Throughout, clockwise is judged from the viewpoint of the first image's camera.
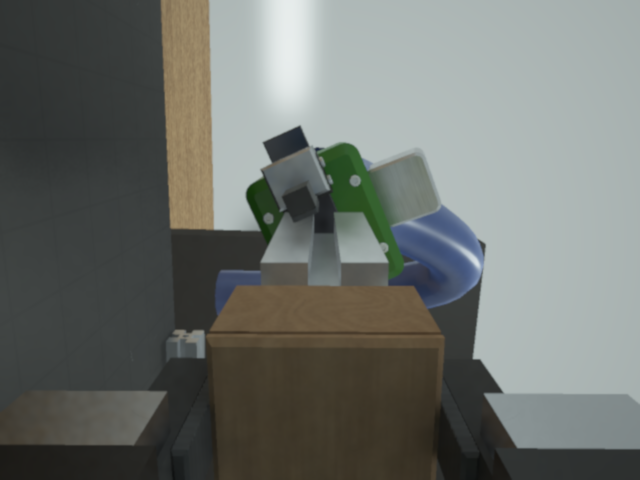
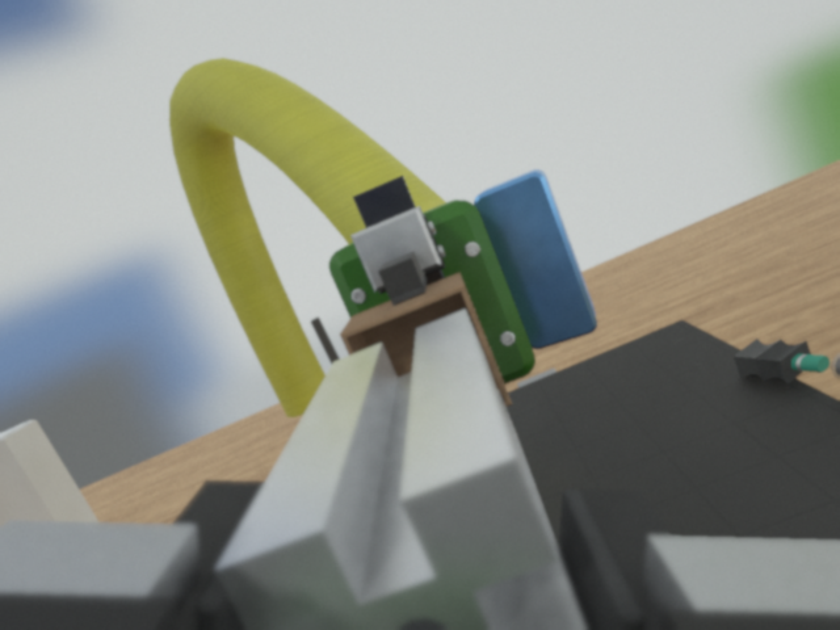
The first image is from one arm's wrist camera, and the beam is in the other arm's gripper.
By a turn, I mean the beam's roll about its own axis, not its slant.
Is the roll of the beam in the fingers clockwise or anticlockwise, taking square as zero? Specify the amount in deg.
24 deg clockwise
